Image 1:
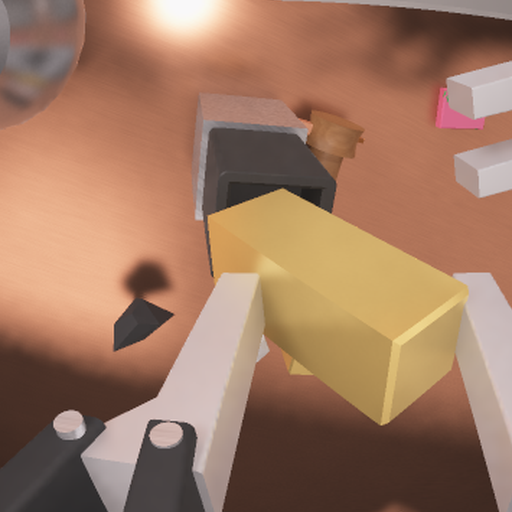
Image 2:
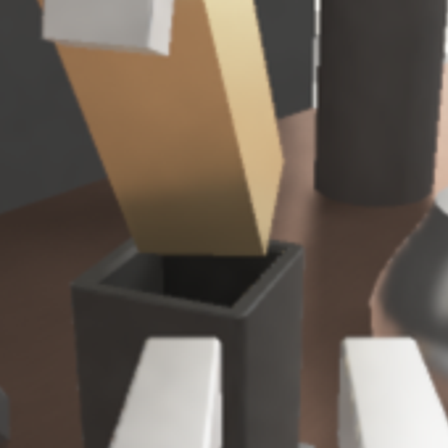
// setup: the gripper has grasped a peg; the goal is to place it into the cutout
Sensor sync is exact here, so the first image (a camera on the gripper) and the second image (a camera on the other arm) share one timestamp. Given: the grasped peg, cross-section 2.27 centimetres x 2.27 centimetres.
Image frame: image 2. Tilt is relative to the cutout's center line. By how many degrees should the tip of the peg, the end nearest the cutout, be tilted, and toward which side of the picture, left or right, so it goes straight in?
10.7° to the left
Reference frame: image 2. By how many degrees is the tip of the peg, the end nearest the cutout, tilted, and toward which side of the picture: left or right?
10.7° to the right
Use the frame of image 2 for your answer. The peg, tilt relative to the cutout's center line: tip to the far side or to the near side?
far side
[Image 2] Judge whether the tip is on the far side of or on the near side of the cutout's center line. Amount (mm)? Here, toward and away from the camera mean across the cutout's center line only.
7 mm to the far side
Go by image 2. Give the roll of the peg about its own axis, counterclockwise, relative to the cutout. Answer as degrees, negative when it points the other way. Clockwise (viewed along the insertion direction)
10.3
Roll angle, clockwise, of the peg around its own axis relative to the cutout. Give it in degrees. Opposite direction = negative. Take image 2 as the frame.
-10.3
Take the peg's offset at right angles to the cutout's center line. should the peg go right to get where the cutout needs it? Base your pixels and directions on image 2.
no
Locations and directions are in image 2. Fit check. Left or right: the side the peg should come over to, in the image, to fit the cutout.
Left
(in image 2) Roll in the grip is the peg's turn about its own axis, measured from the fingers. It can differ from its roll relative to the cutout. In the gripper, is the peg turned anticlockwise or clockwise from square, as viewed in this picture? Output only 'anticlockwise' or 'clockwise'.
clockwise
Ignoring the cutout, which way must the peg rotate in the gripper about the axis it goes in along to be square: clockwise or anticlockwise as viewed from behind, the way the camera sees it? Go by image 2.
anticlockwise
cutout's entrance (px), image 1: (272, 230)
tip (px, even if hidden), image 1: (246, 239)
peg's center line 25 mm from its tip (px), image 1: (311, 283)
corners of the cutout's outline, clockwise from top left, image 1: (232, 185), (323, 190), (309, 270), (224, 269)
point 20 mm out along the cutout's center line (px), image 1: (287, 266)
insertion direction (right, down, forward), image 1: [-0.30, -0.41, 0.86]
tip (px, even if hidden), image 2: (214, 209)
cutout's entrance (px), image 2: (192, 263)
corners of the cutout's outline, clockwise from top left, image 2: (94, 280), (161, 229), (282, 248), (229, 304)
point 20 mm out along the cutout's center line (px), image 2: (189, 155)
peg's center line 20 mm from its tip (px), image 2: (191, 129)
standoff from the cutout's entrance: 7 mm
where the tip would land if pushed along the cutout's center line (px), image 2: (214, 246)
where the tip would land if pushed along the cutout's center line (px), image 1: (242, 227)
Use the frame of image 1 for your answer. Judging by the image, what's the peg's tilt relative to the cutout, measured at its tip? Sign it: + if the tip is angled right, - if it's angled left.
-25.9°
